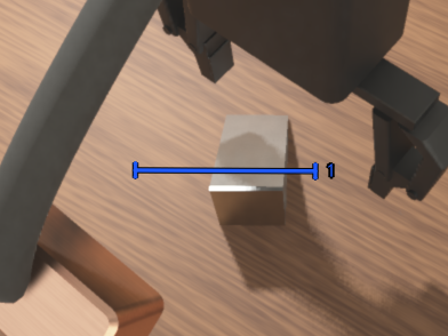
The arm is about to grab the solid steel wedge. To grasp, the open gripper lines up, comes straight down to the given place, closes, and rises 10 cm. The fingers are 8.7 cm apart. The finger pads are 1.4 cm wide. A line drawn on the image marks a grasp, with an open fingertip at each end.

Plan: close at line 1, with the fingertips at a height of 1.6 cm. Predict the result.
It's held firmly, and lifts cleanly.
